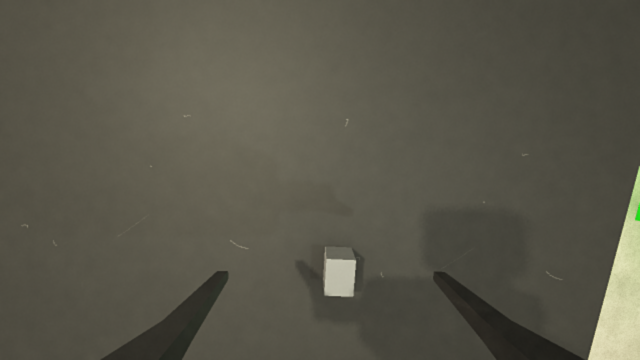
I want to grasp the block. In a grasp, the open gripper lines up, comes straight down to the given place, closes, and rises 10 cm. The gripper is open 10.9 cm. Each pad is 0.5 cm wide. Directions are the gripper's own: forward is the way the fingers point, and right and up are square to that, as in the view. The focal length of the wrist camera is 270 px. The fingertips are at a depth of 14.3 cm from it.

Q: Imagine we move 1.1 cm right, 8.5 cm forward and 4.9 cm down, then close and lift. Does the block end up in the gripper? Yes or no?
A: Yes

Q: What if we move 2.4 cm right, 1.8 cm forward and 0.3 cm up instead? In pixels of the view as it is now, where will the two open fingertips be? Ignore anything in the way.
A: (277, 255) and (459, 256)

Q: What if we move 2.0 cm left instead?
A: (189, 274) and (396, 275)

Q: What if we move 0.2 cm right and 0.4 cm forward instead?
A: (234, 271) and (433, 272)

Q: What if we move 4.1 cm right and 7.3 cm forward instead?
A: (309, 231) and (444, 232)

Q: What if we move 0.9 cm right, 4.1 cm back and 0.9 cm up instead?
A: (218, 305) and (505, 306)

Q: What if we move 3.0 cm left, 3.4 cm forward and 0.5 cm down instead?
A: (197, 256) and (364, 257)

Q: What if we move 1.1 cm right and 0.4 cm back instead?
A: (247, 278) and (457, 278)

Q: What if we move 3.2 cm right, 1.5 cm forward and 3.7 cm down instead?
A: (291, 320) and (470, 320)
